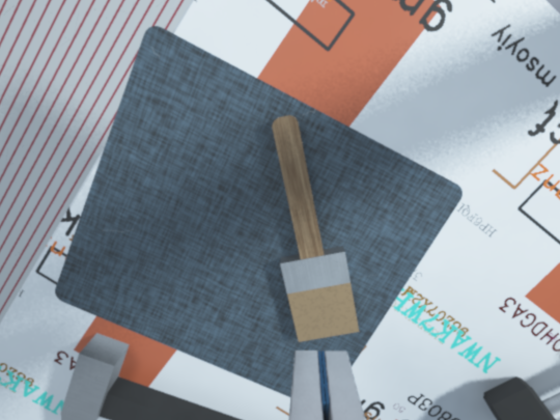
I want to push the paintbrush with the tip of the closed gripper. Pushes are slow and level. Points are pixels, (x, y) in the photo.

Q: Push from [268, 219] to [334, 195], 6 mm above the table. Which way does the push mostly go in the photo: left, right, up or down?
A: right

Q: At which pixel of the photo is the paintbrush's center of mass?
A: [312, 256]

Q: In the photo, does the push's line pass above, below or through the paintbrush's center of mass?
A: Above it

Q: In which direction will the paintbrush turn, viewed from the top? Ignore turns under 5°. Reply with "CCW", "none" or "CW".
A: CW
